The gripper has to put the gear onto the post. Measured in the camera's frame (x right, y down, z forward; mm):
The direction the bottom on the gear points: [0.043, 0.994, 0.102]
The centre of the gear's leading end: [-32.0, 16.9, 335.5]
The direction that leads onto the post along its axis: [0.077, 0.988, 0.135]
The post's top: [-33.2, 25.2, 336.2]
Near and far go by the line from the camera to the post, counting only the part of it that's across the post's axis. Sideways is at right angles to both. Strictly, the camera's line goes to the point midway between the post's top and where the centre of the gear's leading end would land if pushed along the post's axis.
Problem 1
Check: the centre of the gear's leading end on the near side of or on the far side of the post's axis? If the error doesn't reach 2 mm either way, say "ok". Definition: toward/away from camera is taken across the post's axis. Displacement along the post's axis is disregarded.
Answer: ok
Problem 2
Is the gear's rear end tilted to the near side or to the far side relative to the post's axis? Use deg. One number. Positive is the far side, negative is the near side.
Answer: 2
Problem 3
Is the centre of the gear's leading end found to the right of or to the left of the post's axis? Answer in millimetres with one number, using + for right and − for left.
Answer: 1.9
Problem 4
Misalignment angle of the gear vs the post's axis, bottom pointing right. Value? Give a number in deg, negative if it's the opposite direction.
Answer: -2
